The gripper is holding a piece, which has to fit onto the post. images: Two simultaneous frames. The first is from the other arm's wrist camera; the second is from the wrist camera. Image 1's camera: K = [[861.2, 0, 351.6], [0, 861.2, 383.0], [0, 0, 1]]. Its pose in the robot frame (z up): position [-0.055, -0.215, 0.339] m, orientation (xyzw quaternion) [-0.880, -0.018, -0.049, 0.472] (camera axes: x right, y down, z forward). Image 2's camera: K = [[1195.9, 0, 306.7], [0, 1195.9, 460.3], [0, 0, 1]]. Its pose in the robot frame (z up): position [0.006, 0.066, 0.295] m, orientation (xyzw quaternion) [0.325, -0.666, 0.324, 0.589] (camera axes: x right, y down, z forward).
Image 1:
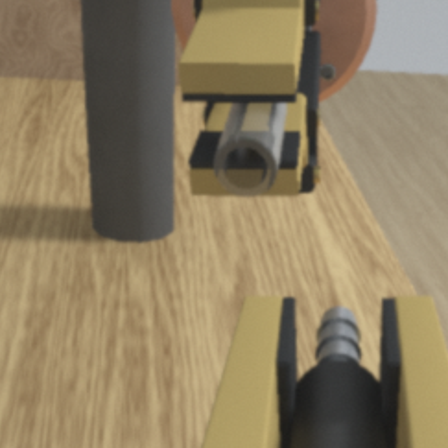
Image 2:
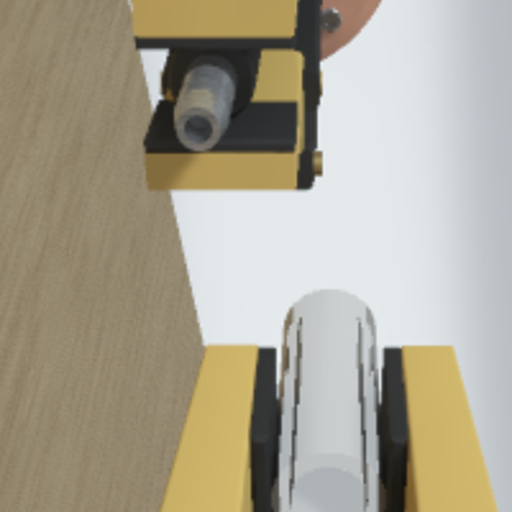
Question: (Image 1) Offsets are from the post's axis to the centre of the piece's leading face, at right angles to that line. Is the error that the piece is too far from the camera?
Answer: No
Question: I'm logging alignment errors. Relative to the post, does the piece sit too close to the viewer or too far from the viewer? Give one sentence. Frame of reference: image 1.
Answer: It sits too close to the viewer.
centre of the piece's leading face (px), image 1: (245,168)
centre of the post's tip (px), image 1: (338,321)
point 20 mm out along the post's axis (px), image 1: (338,265)
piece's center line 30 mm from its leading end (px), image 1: (258,113)
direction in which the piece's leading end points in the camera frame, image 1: [0.01, 0.58, -0.81]
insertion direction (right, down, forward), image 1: [0.01, 0.58, -0.81]
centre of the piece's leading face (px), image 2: (329,329)
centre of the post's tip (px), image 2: (198,129)
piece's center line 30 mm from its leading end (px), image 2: (328,471)
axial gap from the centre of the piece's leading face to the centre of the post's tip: 23.7 mm
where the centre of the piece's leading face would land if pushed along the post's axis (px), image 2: (330,246)
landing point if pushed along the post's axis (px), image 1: (232,225)
